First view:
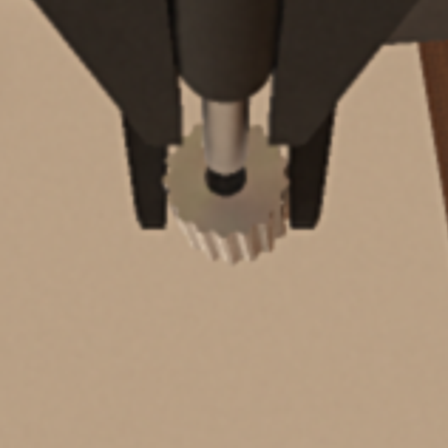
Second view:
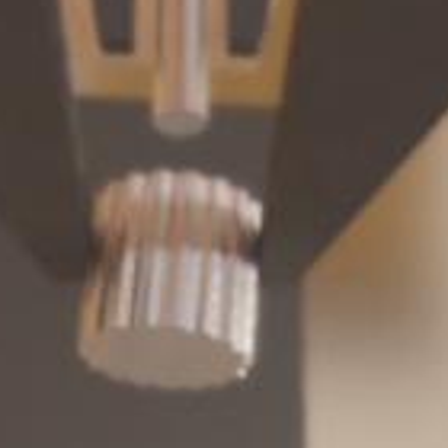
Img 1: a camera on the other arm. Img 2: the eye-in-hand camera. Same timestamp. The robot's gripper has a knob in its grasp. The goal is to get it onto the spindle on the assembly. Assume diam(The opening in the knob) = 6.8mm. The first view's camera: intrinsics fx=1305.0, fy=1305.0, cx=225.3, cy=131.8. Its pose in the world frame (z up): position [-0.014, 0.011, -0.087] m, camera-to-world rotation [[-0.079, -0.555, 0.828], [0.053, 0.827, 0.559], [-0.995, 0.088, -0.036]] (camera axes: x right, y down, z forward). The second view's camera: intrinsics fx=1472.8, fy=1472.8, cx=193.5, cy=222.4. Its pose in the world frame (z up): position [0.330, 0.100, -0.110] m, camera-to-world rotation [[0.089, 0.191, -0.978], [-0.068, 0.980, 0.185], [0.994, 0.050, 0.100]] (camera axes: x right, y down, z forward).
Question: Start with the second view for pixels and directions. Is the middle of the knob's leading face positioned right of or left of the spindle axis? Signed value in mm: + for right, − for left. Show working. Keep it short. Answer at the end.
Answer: Leading end at [178, 211], spindle at [179, 122]
Gap along the axis ≈ 12.7 mm
Pushed straight on, it lands at [179, 122]
Its miss has a component of 0.1 px left
Scale that way ≈ 7.94 px/mm
Offset = 0.1 / 7.94 = 0.0 mm
So: 0.0
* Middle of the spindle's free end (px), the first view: [225, 153]
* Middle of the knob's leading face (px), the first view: [225, 176]
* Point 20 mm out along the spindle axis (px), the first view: [225, 189]
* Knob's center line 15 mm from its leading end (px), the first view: [232, 201]
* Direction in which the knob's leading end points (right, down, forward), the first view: [-0.08, -0.31, -0.95]
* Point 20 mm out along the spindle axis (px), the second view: [178, 266]
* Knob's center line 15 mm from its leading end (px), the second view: [167, 324]
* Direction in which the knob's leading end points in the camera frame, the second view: [0.08, -0.89, 0.45]
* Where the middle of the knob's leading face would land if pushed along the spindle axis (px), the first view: [225, 152]
